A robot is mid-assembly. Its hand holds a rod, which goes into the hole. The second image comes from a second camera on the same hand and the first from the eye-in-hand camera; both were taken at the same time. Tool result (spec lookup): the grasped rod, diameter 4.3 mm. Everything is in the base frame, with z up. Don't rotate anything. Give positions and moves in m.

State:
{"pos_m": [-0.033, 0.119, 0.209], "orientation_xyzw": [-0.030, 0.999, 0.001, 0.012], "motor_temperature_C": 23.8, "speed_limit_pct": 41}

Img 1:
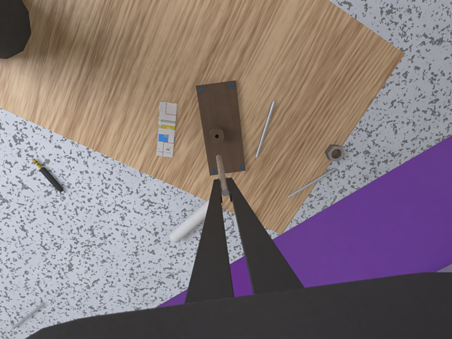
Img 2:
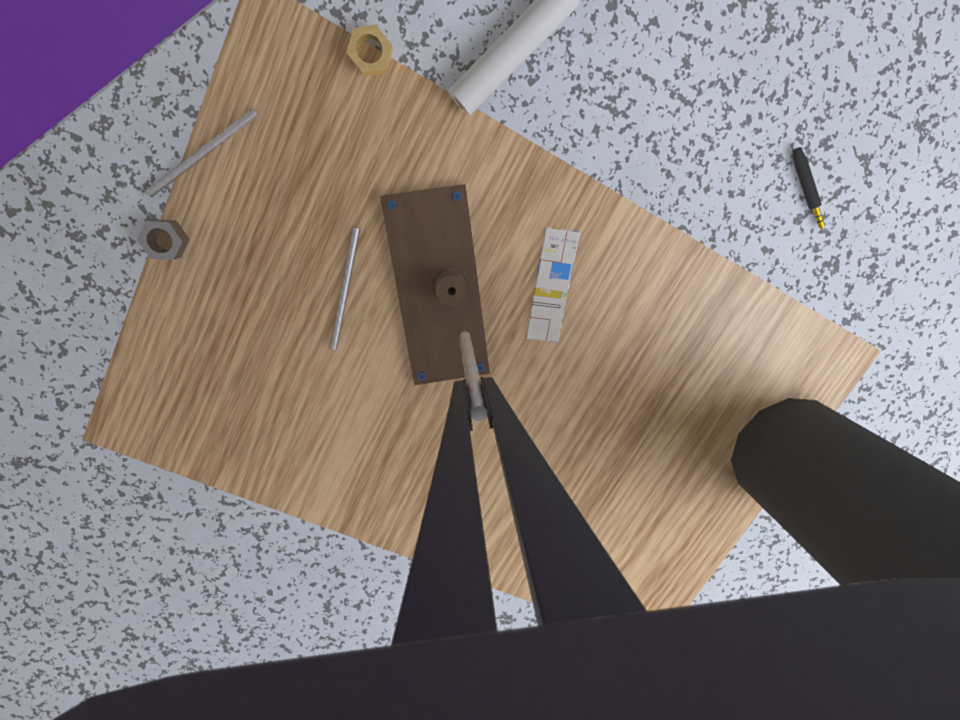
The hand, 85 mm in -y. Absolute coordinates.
[-0.033, 0.034, 0.209]
